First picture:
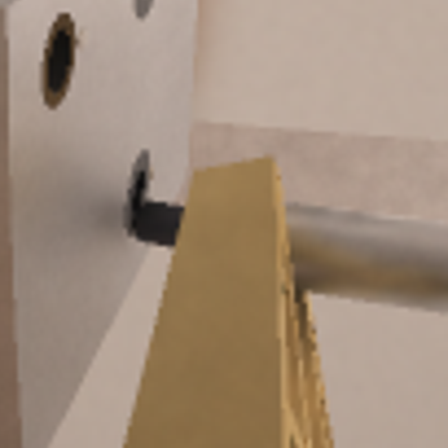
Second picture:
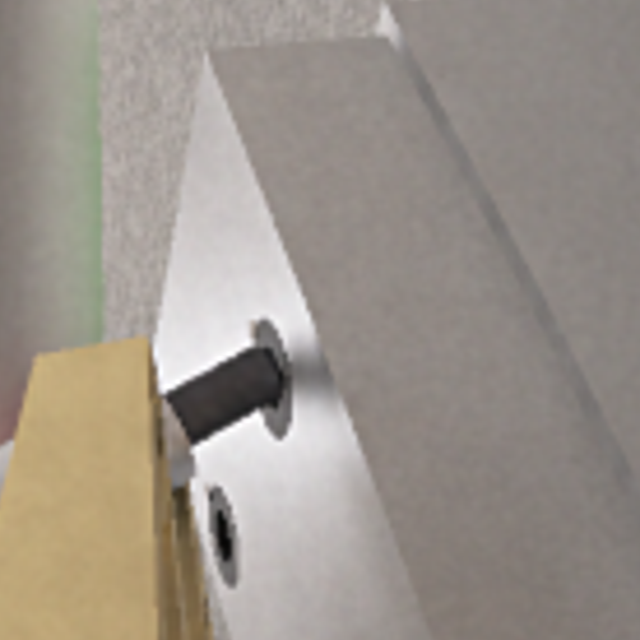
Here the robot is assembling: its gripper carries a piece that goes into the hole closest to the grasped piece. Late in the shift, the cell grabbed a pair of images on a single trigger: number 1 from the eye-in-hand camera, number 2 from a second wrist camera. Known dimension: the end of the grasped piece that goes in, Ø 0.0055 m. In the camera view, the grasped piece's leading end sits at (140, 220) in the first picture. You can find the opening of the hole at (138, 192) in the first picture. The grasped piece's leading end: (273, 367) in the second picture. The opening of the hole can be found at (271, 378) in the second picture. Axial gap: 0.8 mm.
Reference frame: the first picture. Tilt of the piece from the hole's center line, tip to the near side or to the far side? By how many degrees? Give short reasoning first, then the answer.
If it were straight, the piece would be seen about 78° from end-on
It's seen about 58° from end-on
Its tail end leans 78 - 58 = 20° to the near side, so its tip points to the far side
Final answer: far side, 20°

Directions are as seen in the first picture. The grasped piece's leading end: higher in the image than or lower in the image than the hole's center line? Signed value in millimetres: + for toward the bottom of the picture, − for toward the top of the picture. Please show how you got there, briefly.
Tip at (140, 220), hole at (138, 192)
Gap along the axis ≈ 0.8 mm
Pushed straight in, it lands at (135, 219)
Its miss has a component of 26.4 px toward the bottom of the picture
Scale that way ≈ 7.77 px/mm
Offset = 26.4 / 7.77 = 3.4 mm
Final answer: +3.4
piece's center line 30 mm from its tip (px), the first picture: (362, 256)
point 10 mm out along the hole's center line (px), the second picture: (165, 393)
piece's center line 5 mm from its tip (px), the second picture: (225, 394)
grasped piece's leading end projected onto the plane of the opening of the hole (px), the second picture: (281, 366)
